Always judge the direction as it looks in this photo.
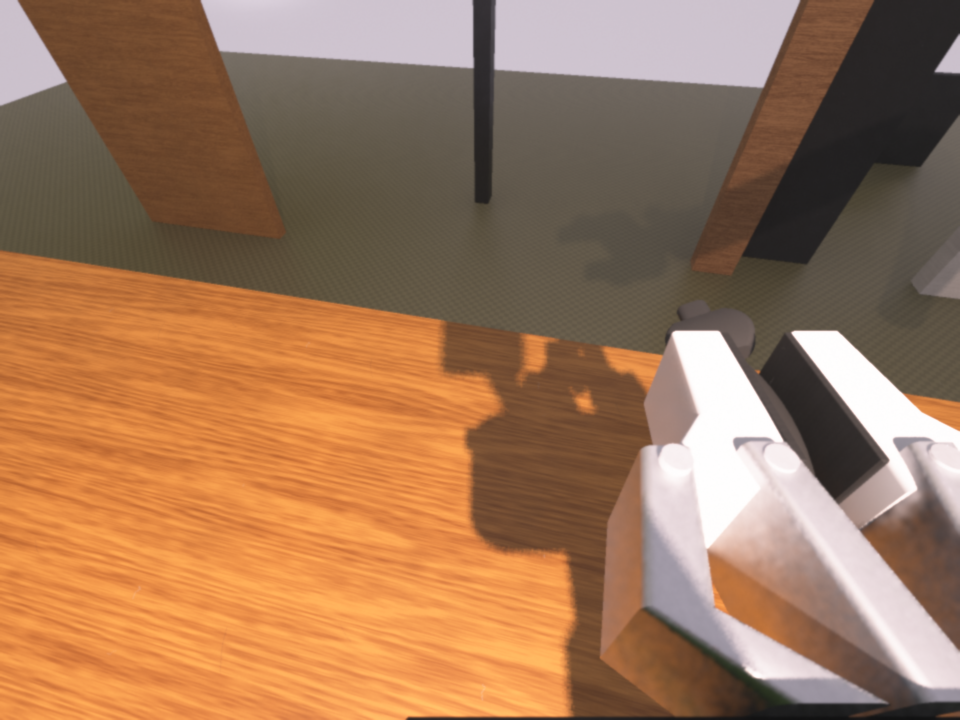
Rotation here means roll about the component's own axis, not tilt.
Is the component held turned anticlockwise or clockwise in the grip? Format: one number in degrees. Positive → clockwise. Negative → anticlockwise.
-25
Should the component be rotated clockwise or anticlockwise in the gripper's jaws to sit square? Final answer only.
Clockwise
